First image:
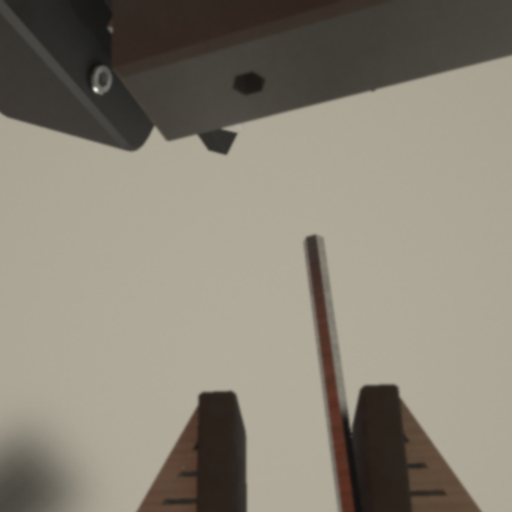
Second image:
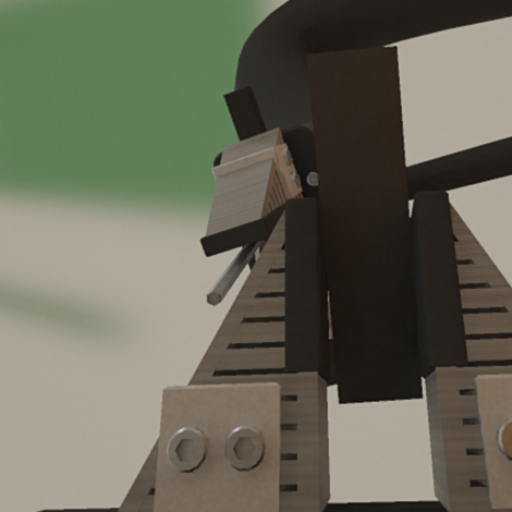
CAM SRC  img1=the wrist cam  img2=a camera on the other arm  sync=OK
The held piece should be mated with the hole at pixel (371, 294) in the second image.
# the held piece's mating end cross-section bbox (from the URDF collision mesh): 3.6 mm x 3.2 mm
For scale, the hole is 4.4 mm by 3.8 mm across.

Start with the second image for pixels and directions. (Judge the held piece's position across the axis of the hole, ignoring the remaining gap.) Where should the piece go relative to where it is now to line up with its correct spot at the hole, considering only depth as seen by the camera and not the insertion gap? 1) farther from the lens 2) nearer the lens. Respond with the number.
2
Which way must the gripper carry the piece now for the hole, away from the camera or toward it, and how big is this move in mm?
Toward the camera, 13 mm.
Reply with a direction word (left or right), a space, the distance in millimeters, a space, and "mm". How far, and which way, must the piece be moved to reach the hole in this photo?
right 32 mm
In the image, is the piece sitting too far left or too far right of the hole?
Left
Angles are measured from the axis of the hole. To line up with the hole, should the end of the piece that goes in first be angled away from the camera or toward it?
toward
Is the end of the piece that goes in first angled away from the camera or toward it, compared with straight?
away
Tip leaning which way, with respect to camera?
Away from the camera.
